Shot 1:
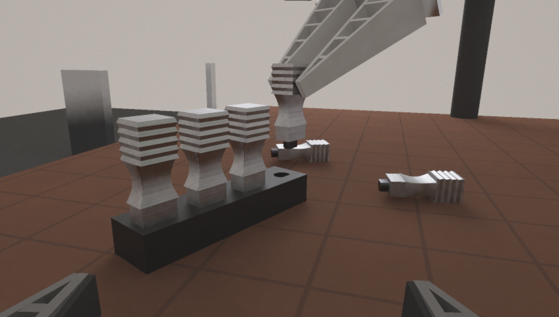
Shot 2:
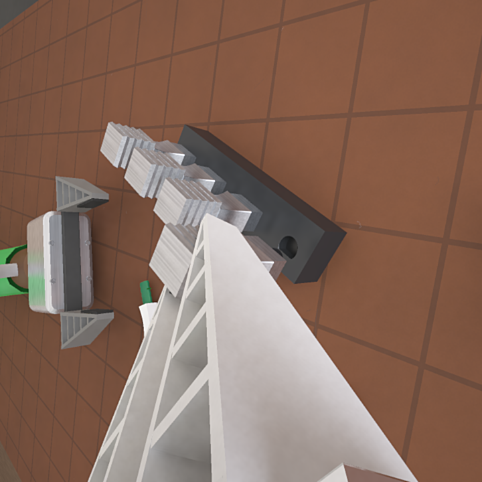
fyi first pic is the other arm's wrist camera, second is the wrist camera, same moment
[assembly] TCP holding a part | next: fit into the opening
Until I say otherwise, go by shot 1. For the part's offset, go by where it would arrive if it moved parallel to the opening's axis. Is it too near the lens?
No

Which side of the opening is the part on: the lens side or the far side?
the far side
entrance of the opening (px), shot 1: (281, 174)
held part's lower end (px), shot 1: (290, 147)
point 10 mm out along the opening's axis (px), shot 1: (282, 161)
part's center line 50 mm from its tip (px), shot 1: (291, 77)
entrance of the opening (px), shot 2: (287, 247)
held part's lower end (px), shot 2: (274, 259)
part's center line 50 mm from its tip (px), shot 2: (190, 260)
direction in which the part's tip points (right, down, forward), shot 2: [0.69, 0.02, 0.72]
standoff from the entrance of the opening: 19 mm
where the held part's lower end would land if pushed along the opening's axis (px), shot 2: (298, 258)
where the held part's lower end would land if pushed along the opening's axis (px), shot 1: (289, 172)
